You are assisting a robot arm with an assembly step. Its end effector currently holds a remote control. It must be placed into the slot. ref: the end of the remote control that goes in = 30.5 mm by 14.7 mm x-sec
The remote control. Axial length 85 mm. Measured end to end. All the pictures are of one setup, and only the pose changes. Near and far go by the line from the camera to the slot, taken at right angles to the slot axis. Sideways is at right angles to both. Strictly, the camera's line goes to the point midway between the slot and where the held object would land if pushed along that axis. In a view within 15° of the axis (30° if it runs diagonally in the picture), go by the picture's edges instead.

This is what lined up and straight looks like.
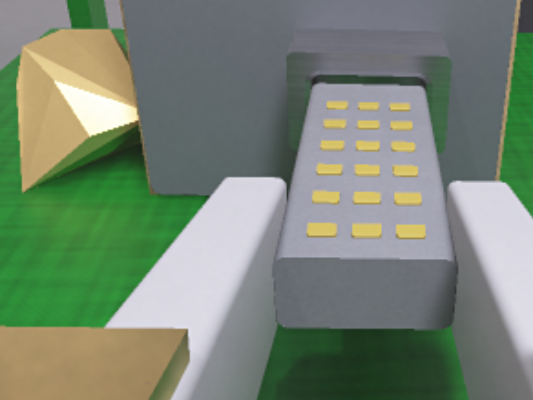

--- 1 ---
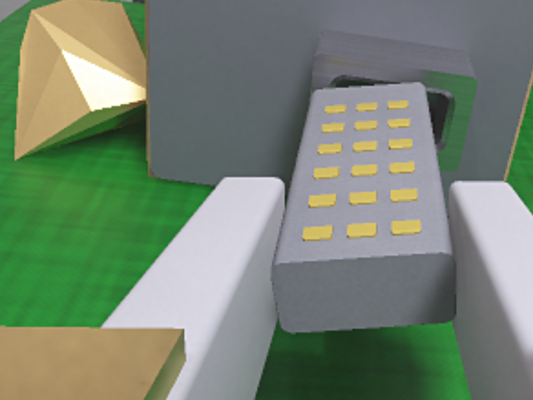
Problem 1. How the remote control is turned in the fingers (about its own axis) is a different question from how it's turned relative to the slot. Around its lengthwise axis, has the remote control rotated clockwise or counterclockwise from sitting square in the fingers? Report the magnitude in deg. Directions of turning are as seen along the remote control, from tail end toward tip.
counterclockwise, 6°
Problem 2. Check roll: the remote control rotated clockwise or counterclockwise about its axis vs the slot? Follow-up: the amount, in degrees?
counterclockwise, 13°
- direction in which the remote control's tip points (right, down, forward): [-0.02, -0.51, 0.86]

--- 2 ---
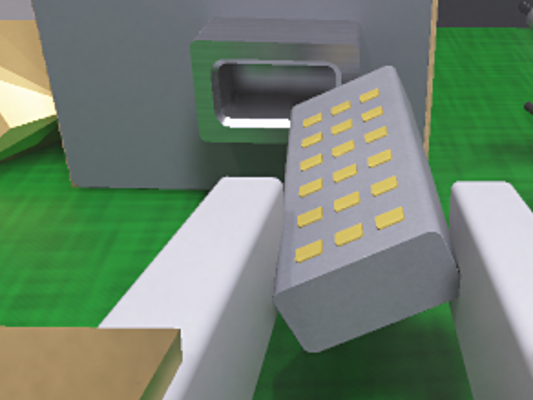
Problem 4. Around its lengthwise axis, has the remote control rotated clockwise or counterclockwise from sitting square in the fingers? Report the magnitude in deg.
counterclockwise, 25°
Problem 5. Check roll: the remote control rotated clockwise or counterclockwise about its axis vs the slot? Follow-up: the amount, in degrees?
counterclockwise, 25°
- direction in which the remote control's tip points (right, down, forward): [-0.09, -0.52, 0.85]

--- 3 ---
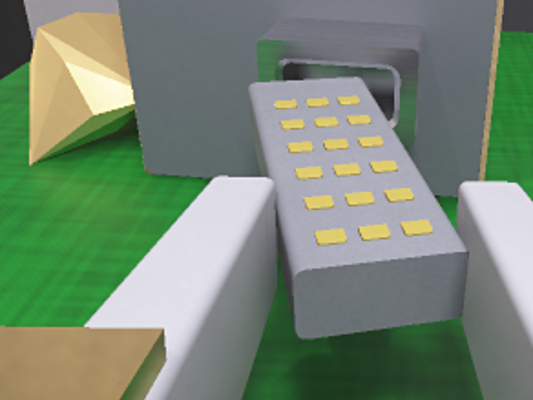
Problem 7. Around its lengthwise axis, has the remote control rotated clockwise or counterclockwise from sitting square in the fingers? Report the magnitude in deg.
0°
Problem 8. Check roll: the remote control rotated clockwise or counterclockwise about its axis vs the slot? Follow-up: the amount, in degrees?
0°
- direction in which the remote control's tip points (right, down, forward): [-0.25, -0.52, 0.81]

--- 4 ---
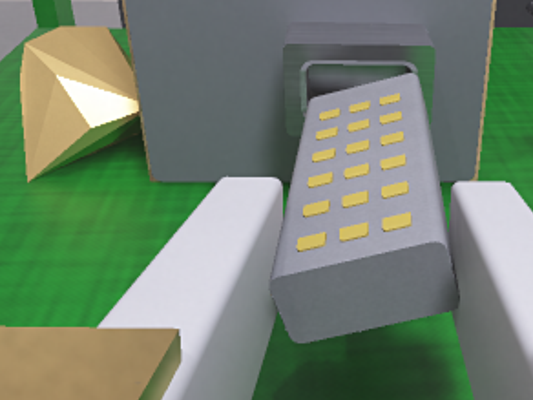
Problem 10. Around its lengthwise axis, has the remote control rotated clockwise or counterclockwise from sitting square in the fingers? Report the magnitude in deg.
counterclockwise, 16°
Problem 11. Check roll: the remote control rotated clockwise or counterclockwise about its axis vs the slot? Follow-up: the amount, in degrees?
counterclockwise, 16°
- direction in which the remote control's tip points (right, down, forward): [-0.03, -0.51, 0.86]
